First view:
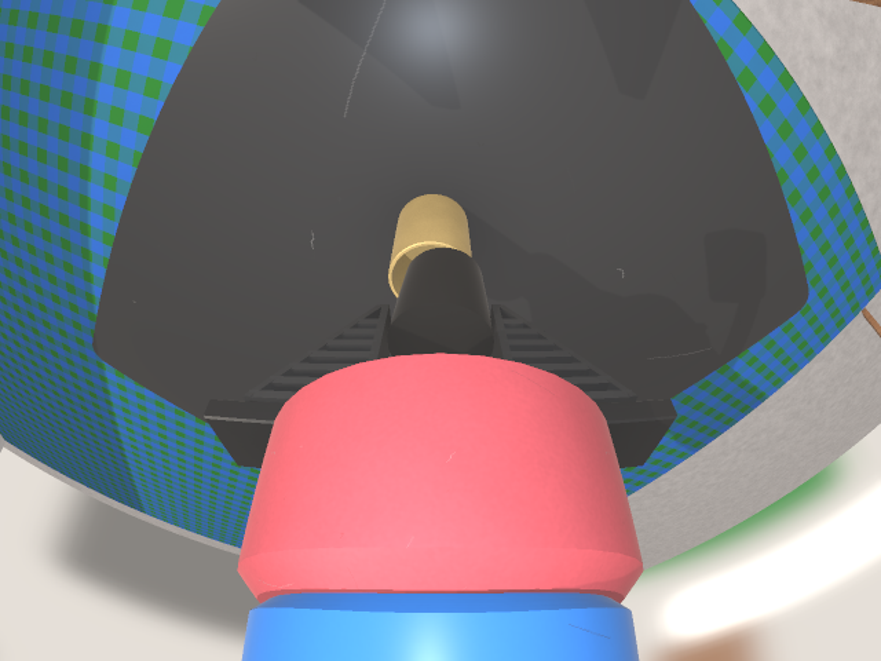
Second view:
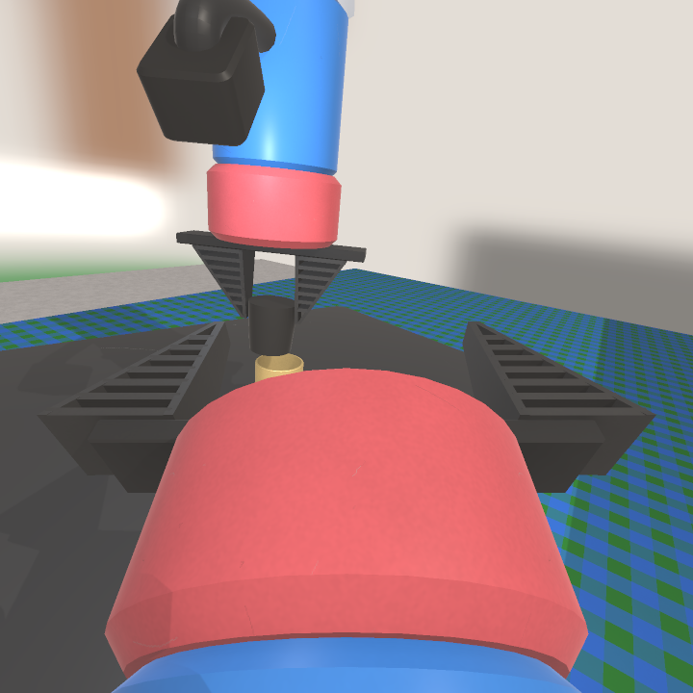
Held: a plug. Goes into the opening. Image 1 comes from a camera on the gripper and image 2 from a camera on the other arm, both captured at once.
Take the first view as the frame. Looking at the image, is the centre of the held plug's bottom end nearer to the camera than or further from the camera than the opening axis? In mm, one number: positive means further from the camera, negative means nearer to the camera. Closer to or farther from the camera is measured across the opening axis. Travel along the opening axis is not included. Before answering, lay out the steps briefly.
The first view: leading end at (443, 280), opening at (431, 279)
The second view: leading end at (270, 348), opening at (279, 361)
Let g be the gap along the axis, d the offset away from the first view's camera, and s the offset to the right in the first view
s ≈ 4.8 mm
In the first view it looks 0.2 mm out along the axis: 0.58 g + 0.82 d - 0.02 s = 0.2
In the second view it looks 8.5 mm out along the axis: 0.92 g + 0.38 d + 0.09 s = 8.5
Solving: g = 12.2 mm, d = -8.3 mm
Answer: -8.3
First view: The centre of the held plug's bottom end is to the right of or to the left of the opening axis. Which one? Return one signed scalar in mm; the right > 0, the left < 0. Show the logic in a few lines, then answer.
Leading end at (443, 280), opening at (431, 279)
Gap along the axis ≈ 12.1 mm
Pushed straight in, it lands at (443, 262)
Its miss has a component of 12.5 px to the right
Scale that way ≈ 2.6 px/mm
Offset = 12.5 / 2.6 = 4.8 mm
Answer: 4.8
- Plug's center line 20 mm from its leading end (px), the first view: (441, 316)
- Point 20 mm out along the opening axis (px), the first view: (430, 311)
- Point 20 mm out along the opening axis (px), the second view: (280, 334)
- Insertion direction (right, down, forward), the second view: [-0.09, 0.93, 0.35]
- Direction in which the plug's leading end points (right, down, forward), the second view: [-0.13, 0.93, 0.35]
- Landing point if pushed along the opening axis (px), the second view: (269, 364)
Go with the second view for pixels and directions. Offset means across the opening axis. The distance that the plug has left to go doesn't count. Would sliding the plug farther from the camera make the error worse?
No
